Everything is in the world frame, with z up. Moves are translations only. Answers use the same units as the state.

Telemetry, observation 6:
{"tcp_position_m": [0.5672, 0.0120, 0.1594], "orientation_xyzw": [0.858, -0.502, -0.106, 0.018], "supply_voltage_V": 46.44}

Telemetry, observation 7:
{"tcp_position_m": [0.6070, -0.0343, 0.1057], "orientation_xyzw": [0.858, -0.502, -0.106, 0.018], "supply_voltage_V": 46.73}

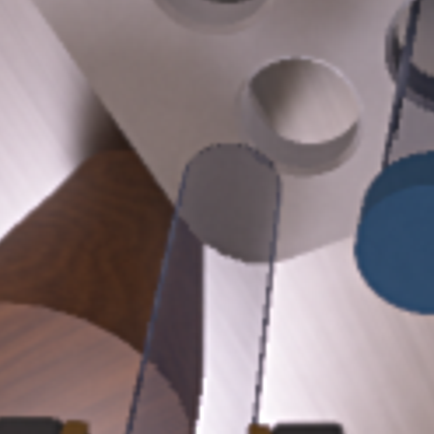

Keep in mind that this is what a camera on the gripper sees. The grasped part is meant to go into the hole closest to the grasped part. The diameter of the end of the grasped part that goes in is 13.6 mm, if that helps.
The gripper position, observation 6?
[0.5672, 0.0120, 0.1594]
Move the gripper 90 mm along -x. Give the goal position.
[0.5170, -0.0343, 0.1057]
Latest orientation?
[0.858, -0.502, -0.106, 0.018]
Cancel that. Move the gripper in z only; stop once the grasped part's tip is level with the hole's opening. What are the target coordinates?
[0.6070, -0.0343, 0.0937]
